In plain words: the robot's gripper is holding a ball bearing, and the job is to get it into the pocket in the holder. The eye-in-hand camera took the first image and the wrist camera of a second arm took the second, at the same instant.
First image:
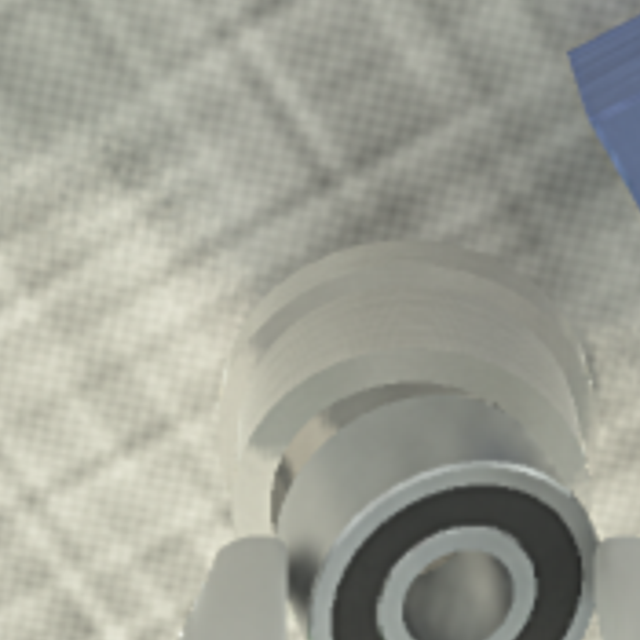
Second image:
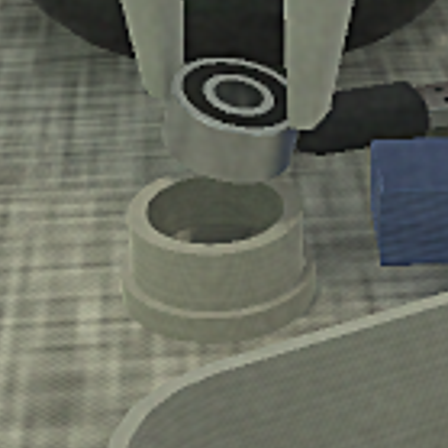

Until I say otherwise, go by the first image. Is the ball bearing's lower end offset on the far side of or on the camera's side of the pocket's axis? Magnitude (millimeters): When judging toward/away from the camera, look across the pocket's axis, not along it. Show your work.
The first image: leading end at (417, 526), pocket at (412, 507)
The second image: leading end at (227, 142), pocket at (215, 208)
Let g be the gap along the axis, d the offset away from the first image's camera, and s the offset to the right in the first image
s ≈ 0.3 mm
In the first image it looks 1.5 mm out along the axis: 0.55 g + 0.83 d = 1.5
In the second image it looks 11.4 mm out along the axis: 0.87 g - 0.44 d - 0.22 s = 11.4
Solving: g = 10.6 mm, d = -5.2 mm
Answer: camera's side, 5.2 mm

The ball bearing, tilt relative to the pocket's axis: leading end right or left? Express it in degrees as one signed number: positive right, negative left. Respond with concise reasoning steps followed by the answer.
Leading end at (417, 526)
10 mm back along its center line: (457, 599)
If it were straight, that would be at (422, 603)
The difference has a component of 35.0 px right
At about 13.2 px/mm, that's 35.0 / 13.2 = 2.7 mm
Its back end leans asin(2.7 / 10) = 16° that way, so its leading end points left
Answer: -16
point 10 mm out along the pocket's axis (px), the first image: (416, 577)
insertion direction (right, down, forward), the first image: [0.00, -0.32, 0.95]
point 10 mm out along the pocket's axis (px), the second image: (212, 157)
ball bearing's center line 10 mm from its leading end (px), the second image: (238, 95)
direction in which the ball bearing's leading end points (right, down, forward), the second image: [-0.21, 0.86, 0.47]
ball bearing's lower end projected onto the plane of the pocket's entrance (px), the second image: (229, 195)
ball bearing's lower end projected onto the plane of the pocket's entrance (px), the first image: (412, 454)

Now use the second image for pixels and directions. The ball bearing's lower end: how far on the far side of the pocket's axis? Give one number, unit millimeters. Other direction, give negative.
4.5

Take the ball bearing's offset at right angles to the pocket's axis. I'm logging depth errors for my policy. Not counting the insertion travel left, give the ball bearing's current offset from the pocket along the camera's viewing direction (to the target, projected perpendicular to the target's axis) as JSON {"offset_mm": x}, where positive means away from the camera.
{"offset_mm": 4.5}

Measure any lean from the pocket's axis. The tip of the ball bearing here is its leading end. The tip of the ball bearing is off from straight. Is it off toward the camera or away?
away

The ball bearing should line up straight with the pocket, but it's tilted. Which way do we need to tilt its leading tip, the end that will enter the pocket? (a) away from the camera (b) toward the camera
b
